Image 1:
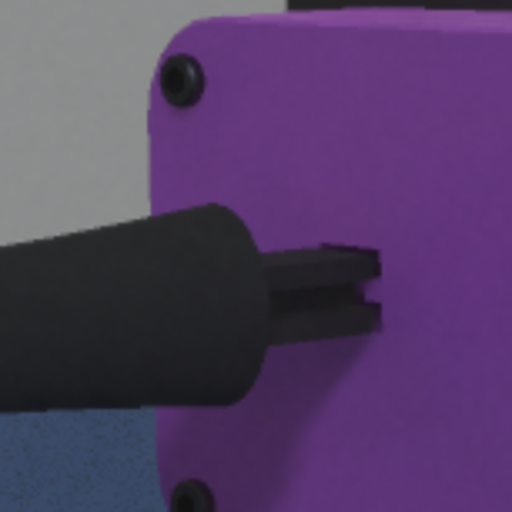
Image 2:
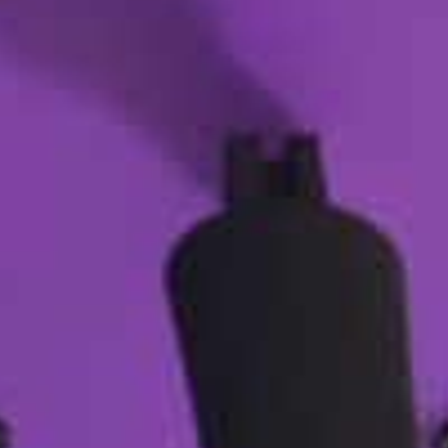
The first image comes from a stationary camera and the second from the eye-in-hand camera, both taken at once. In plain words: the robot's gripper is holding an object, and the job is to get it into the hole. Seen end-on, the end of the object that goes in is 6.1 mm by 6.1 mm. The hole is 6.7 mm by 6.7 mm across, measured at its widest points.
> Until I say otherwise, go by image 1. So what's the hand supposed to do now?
It's lined up and straight, so push it straight in.
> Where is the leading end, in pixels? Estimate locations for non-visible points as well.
[346, 289]
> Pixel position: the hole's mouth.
[351, 287]
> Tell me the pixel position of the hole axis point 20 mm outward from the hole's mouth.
[162, 310]
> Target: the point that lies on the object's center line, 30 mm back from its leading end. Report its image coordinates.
[56, 323]
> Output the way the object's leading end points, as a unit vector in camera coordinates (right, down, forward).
[0.83, 0.02, 0.56]
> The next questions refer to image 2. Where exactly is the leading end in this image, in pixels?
[269, 178]
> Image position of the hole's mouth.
[270, 176]
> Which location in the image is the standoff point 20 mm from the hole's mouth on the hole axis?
[293, 327]
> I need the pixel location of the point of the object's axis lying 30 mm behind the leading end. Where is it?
[306, 420]
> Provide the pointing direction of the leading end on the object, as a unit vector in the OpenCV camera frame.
[-0.09, -0.42, 0.90]
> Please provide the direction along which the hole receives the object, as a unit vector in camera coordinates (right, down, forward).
[-0.09, -0.42, 0.90]
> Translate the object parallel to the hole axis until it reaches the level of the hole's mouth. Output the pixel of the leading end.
[269, 175]
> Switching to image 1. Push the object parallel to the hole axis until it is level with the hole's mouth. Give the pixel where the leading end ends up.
[349, 289]
